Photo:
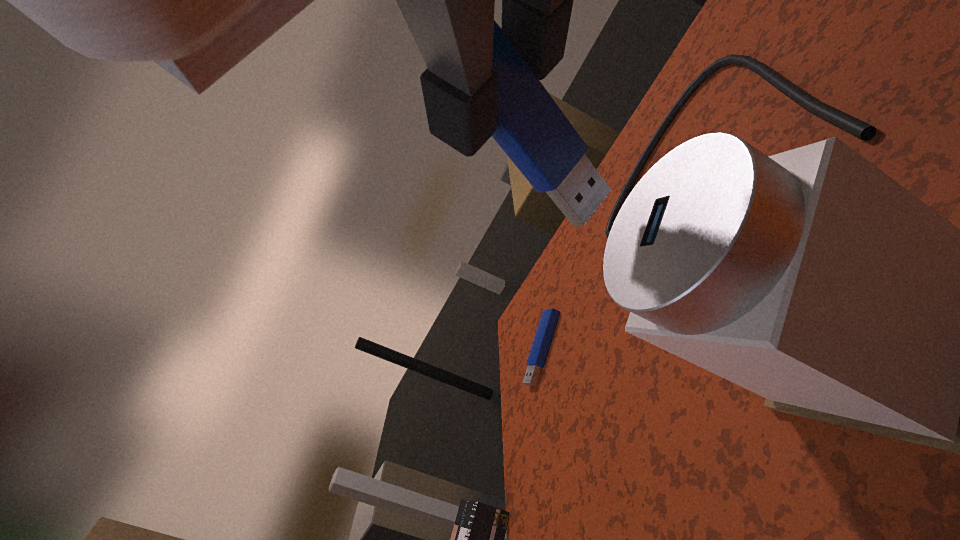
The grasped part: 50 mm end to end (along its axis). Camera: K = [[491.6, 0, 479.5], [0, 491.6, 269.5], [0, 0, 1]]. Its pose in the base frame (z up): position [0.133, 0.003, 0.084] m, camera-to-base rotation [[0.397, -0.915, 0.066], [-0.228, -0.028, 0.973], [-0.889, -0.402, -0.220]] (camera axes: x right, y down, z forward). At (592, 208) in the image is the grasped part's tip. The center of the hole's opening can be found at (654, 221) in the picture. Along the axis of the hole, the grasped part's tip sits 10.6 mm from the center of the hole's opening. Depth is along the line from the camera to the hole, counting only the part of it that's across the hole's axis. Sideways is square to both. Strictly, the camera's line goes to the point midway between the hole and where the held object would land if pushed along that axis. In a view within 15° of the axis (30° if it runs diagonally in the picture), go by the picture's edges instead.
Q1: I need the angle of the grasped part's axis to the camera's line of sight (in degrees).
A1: 65
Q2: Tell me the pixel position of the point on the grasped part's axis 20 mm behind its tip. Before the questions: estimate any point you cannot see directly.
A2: (543, 144)
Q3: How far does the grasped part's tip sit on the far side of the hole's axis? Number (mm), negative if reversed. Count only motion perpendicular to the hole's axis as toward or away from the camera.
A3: 9.3
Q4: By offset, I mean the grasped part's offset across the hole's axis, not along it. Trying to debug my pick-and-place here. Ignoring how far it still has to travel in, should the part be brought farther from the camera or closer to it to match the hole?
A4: Closer
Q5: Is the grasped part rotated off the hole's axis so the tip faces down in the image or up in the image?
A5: Down
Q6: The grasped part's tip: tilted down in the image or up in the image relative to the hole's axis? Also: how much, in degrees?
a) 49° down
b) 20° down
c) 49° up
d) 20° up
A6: b
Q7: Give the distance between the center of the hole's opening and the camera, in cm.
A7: 12.0 cm
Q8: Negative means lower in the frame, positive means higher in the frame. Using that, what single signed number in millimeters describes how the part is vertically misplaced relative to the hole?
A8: -4.4 mm
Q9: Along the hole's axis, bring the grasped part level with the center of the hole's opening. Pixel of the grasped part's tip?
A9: (626, 227)
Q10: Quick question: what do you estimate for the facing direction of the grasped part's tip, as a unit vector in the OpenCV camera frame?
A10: [0.64, 0.67, 0.37]
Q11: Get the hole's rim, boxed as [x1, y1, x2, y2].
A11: [639, 195, 670, 246]
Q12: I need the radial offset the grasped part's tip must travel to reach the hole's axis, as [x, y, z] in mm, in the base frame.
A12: [1.2, -10.2, -0.8]
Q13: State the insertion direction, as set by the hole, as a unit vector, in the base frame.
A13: [-0.01, 0.08, -1.00]
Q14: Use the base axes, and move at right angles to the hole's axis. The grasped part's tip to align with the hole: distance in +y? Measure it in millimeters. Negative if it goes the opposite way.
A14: -10.2
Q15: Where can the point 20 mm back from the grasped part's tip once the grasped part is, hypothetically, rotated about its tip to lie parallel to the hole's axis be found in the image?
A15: (523, 169)
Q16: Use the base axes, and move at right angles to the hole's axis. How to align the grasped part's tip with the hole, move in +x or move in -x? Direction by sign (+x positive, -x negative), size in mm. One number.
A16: 1.2
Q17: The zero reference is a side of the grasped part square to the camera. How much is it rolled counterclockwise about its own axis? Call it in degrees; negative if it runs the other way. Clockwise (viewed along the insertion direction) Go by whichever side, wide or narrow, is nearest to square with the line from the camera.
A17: 33
